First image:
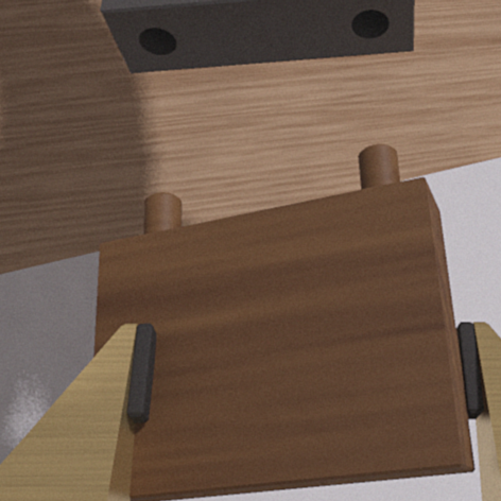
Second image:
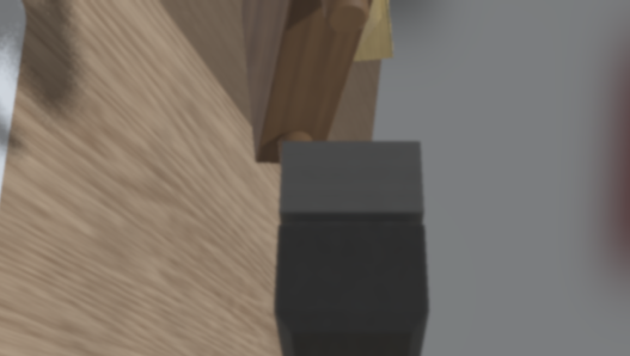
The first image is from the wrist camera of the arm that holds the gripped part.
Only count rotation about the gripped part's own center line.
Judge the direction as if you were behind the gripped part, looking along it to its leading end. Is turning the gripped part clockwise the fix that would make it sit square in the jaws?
yes
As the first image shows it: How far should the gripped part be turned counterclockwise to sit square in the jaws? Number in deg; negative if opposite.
-20
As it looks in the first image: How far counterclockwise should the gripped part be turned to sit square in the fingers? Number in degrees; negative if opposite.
-20
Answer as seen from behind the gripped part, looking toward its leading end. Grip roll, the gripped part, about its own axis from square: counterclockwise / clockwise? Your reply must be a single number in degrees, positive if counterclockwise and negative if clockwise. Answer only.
20
